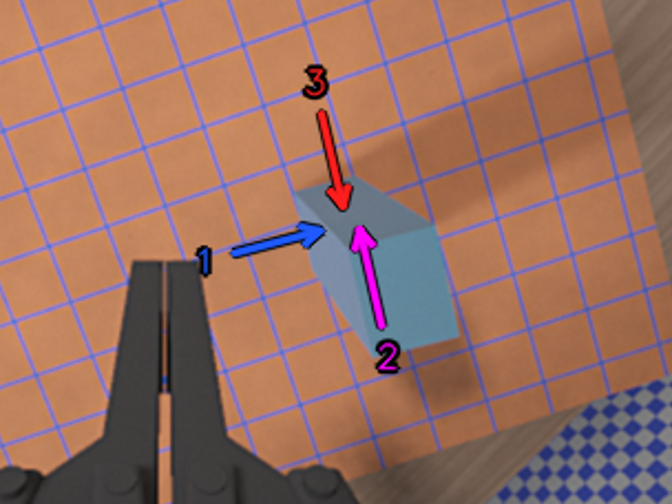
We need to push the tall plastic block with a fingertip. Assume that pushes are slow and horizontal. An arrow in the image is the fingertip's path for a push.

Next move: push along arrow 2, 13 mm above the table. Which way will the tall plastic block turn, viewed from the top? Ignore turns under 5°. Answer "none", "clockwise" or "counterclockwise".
counterclockwise
